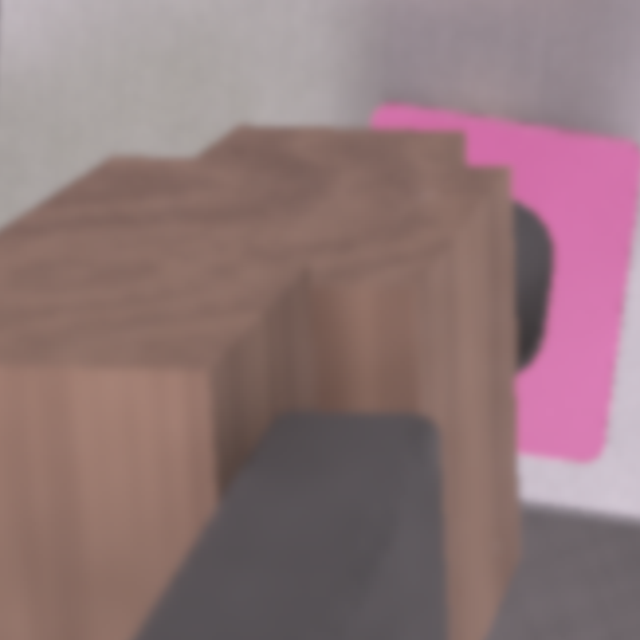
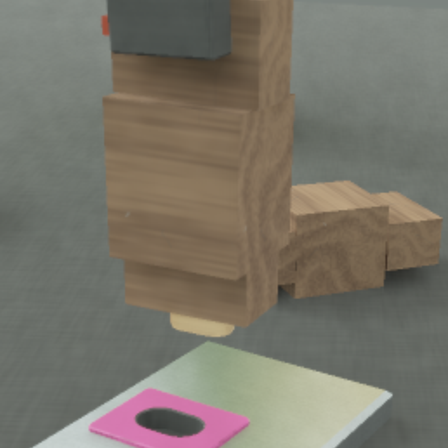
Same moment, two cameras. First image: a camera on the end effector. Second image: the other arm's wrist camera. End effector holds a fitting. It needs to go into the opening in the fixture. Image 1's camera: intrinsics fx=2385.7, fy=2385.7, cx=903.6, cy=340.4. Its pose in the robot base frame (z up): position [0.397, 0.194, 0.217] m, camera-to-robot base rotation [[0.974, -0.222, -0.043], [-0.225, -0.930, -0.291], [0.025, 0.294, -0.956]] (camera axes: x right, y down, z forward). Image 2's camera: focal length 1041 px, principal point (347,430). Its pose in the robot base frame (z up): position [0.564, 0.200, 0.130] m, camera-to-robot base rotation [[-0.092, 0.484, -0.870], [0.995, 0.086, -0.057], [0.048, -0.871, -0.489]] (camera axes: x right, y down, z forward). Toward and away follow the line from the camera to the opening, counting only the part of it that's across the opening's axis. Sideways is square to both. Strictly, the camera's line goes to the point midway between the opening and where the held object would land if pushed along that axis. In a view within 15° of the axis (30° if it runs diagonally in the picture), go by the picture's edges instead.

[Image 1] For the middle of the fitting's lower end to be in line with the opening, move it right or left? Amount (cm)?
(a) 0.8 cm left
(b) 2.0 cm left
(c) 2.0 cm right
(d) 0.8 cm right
d

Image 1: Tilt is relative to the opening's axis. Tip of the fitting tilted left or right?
Right

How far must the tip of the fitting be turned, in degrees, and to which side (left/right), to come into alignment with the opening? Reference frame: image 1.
1.8 degrees, left

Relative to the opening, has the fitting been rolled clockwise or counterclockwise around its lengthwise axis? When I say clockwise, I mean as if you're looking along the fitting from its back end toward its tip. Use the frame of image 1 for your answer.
Counterclockwise

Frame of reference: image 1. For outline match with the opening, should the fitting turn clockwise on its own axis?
Yes

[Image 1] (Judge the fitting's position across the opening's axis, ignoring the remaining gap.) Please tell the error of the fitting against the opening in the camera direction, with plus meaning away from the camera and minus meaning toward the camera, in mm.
-3 mm

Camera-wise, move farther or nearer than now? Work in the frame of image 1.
Farther

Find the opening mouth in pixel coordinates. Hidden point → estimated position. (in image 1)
(489,289)

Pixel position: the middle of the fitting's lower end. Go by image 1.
(377,292)

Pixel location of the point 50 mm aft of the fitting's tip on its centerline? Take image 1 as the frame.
(193,516)

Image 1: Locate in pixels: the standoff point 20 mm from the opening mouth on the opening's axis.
(454,356)

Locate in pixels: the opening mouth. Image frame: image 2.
(169,421)

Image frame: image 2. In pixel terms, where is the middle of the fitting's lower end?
(202,327)

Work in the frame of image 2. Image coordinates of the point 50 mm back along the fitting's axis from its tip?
(202,102)

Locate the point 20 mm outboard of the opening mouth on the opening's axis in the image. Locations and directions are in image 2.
(166,344)

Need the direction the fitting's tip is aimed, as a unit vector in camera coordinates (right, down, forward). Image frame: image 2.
[-0.06, 0.88, 0.46]

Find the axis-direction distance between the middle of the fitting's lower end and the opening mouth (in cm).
2.3 cm

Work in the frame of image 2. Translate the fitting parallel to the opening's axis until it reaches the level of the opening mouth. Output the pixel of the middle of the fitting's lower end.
(204,417)

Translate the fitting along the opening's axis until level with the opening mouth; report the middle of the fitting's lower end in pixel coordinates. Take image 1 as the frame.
(425,220)

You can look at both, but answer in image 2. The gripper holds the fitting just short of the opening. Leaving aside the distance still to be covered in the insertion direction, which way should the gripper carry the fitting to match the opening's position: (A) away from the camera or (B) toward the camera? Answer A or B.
B

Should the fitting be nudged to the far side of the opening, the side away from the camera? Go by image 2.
No
